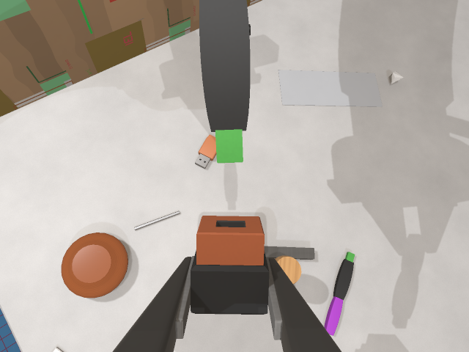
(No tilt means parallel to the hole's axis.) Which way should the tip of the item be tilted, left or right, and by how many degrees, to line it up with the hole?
Left, 3 degrees
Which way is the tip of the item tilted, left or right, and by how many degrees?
Right, 3 degrees
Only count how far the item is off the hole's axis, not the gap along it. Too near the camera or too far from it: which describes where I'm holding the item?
Too near the camera.
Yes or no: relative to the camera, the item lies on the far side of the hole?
No
